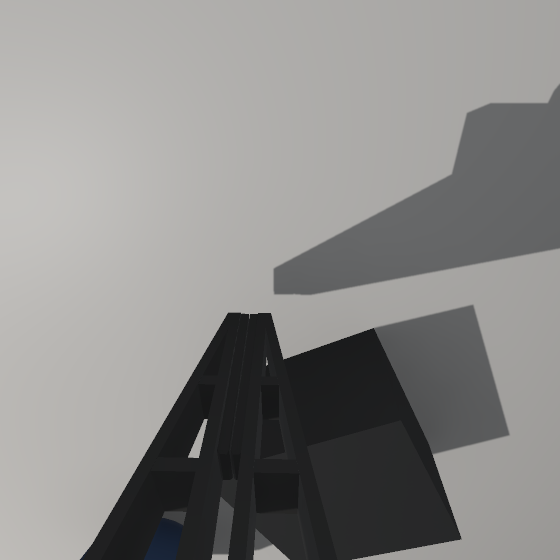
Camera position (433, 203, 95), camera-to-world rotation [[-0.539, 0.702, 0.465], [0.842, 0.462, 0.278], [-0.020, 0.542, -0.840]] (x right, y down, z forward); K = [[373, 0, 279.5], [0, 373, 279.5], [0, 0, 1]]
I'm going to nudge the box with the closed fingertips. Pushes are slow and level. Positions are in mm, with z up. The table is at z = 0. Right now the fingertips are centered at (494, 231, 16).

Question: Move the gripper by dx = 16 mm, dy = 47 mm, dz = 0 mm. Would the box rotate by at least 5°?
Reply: Yes

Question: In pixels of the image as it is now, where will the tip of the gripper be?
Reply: (349, 418)

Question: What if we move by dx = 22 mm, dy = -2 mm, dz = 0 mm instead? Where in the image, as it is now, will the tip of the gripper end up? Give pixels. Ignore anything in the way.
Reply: (209, 370)

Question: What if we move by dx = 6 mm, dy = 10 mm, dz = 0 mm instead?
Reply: (268, 354)

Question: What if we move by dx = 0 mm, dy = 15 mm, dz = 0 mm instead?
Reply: (295, 348)
